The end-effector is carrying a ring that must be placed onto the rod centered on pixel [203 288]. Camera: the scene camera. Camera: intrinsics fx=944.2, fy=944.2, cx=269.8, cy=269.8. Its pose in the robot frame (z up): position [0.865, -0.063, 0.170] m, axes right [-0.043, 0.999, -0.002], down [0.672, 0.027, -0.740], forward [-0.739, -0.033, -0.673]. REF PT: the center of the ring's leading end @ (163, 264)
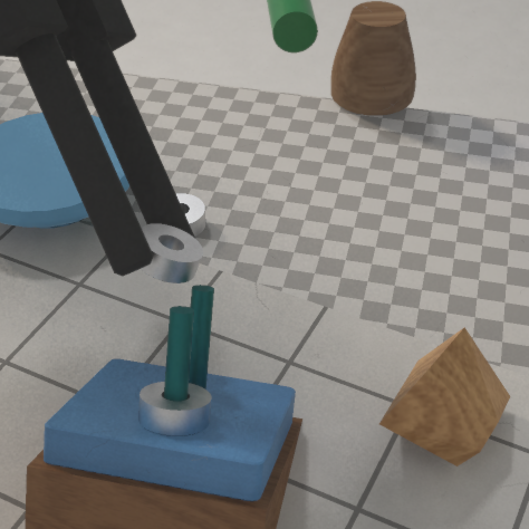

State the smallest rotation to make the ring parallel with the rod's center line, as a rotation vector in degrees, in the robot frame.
[15, -12, 8]
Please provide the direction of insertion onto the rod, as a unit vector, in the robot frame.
[0.45, -0.08, -0.89]
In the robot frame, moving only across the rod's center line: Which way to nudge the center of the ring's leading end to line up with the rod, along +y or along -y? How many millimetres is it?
+y, 13 mm
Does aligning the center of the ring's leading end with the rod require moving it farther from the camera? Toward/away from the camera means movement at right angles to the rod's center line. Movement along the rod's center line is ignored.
No
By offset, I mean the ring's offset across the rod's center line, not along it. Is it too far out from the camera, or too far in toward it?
Too far out from the camera, 6 mm.
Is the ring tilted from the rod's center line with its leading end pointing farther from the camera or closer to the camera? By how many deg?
Farther, 14 degrees
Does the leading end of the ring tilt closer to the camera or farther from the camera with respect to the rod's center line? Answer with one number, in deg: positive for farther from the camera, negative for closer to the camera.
14
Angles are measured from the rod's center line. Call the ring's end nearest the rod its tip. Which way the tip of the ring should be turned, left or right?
It should be turned to the right.
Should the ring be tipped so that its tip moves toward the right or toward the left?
Its tip should move toward the right.
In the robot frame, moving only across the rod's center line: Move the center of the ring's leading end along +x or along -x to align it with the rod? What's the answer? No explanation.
+x
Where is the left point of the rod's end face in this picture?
(191, 287)
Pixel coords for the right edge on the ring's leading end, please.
(194, 273)
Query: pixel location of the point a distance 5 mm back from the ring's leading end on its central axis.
(168, 250)
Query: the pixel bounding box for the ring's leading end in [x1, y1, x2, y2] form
[130, 244, 194, 283]
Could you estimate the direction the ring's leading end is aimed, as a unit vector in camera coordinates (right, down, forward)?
[-0.37, 0.81, 0.46]
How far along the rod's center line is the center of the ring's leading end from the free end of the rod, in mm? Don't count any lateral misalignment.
5 mm
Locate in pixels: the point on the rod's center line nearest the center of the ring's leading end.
(204, 272)
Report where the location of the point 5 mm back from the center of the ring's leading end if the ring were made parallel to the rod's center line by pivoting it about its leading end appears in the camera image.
(164, 247)
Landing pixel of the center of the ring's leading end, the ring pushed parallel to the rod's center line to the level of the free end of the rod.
(162, 279)
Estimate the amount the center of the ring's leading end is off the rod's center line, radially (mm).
14 mm
